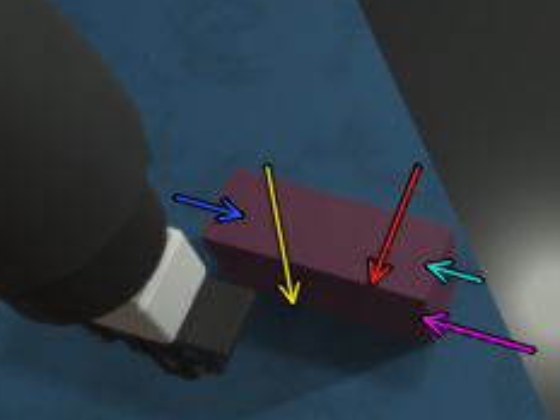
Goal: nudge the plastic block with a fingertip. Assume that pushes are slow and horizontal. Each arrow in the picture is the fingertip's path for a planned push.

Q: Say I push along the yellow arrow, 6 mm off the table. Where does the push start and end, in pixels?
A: From (267, 166) to (292, 302)

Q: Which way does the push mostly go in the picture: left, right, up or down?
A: down

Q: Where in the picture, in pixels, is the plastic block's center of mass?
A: (335, 256)

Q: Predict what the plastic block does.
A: It slides, and turns counterclockwise by about 40° (seen from above).
